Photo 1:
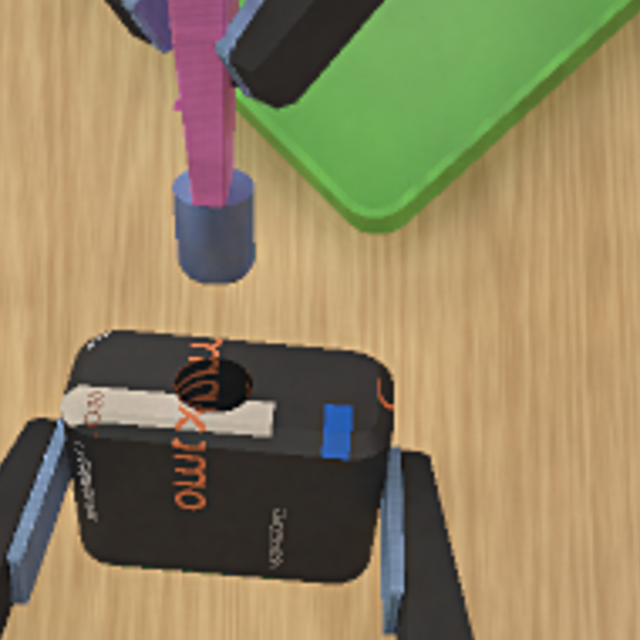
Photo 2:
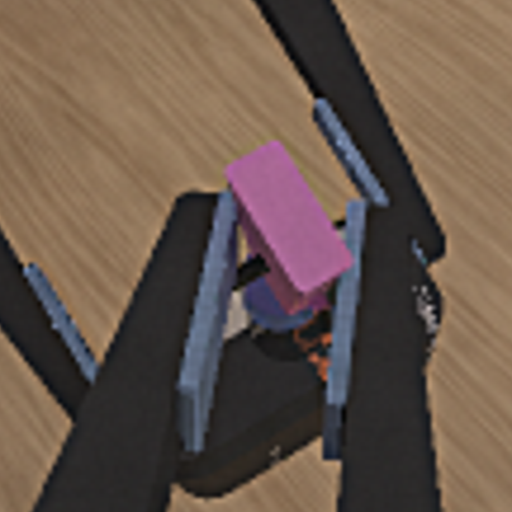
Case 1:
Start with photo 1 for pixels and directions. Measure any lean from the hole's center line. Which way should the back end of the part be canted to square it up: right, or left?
It should be canted right.
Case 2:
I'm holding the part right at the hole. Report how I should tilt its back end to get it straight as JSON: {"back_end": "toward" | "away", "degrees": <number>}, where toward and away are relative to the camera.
{"back_end": "toward", "degrees": 4}
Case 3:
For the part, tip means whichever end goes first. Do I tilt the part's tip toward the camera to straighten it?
No.
